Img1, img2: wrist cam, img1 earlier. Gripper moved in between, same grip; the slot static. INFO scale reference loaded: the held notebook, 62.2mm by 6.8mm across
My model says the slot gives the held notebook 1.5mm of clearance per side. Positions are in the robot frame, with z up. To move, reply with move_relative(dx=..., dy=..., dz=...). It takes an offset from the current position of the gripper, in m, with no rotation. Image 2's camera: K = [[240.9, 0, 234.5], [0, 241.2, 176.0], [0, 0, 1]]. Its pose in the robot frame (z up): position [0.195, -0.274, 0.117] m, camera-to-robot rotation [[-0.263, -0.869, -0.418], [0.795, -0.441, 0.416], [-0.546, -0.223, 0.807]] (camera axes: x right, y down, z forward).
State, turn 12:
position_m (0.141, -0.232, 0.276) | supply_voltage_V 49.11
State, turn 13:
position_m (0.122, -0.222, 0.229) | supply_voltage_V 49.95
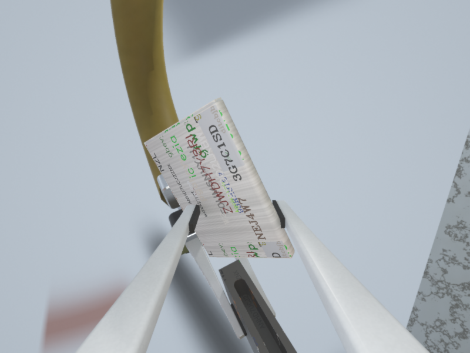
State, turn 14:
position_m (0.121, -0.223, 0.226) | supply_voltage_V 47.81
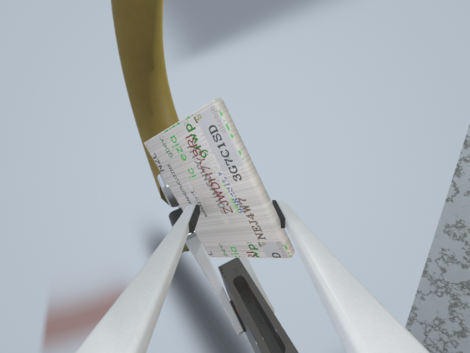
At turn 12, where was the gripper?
(0.141, -0.232, 0.276)
